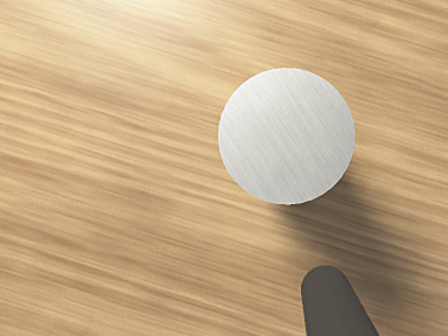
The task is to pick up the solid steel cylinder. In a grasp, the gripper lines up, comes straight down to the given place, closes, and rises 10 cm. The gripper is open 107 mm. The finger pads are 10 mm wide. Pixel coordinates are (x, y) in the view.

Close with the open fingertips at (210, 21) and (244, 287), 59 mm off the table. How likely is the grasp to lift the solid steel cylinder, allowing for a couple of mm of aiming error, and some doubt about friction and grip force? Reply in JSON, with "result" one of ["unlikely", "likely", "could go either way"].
{"result": "unlikely"}
